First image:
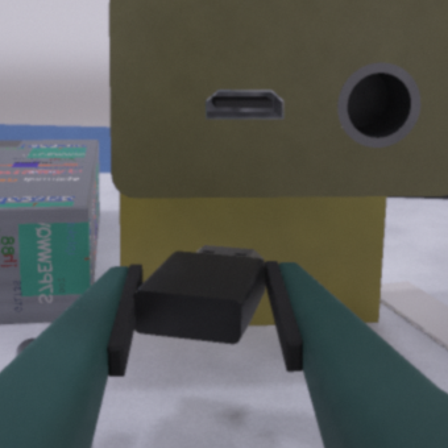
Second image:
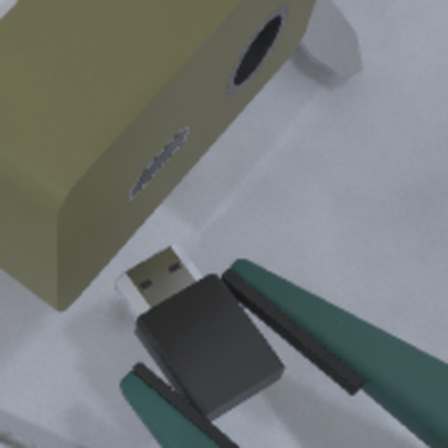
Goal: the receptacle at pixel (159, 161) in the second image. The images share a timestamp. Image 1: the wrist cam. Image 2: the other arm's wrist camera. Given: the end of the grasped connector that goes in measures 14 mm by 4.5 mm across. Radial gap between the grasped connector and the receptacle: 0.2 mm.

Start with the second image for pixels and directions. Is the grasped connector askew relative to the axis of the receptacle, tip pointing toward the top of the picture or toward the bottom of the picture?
up

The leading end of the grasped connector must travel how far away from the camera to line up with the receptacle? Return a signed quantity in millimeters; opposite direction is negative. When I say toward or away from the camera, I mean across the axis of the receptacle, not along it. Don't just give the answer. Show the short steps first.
Tip at (146, 263), receptacle at (159, 161)
Gap along the axis ≈ 2.3 mm
Pushed straight in, it lands at (136, 256)
Its miss has a component of 35.9 px further from the camera
Scale that way ≈ 1.39 px/mm
Offset = 35.9 / 1.39 = 25.8 mm
Final answer: -25.8

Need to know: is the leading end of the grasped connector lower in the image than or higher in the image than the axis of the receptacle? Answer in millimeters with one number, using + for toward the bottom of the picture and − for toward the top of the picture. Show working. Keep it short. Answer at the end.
Tip at (146, 263), receptacle at (159, 161)
Gap along the axis ≈ 2.3 mm
Pushed straight in, it lands at (136, 256)
Its miss has a component of 89.8 px toward the bottom of the picture
Scale that way ≈ 5.99 px/mm
Offset = 89.8 / 5.99 = 15.0 mm
Final answer: +15.0

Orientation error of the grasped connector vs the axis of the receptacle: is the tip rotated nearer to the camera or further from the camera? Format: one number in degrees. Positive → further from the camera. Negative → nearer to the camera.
+10
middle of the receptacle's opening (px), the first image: (244, 104)
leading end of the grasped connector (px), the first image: (228, 257)
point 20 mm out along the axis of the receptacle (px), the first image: (261, 119)
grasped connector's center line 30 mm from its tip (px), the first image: (187, 315)
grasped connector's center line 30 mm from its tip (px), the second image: (241, 394)
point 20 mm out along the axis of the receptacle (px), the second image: (261, 234)
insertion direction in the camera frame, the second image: [-0.78, -0.60, 0.18]
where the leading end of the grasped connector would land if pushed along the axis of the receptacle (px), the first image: (227, 254)

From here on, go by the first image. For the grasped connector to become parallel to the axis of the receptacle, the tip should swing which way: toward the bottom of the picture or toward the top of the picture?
up

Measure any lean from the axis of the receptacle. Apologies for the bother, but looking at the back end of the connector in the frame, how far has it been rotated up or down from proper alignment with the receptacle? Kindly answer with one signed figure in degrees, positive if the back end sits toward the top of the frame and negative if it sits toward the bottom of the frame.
+2°
